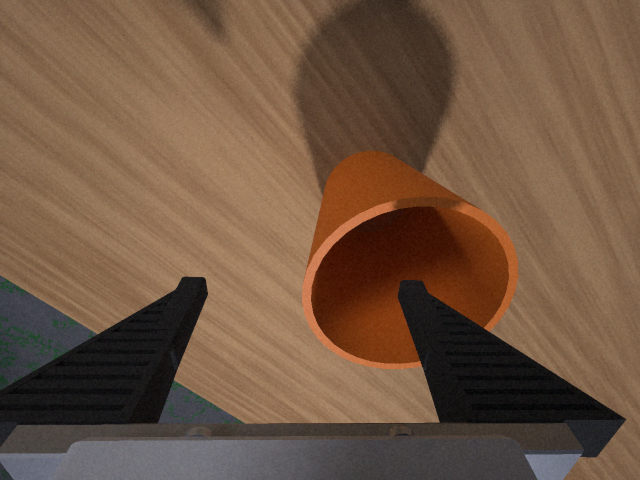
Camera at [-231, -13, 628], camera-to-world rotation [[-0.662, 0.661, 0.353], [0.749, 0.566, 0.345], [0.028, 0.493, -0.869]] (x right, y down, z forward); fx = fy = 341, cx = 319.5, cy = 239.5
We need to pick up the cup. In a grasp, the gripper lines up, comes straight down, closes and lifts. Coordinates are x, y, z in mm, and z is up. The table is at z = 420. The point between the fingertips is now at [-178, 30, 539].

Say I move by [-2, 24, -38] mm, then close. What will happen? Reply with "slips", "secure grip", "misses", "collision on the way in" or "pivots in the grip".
secure grip

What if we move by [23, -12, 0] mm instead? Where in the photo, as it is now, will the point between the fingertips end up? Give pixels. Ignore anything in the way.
[232, 311]

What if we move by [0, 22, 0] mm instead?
[353, 320]
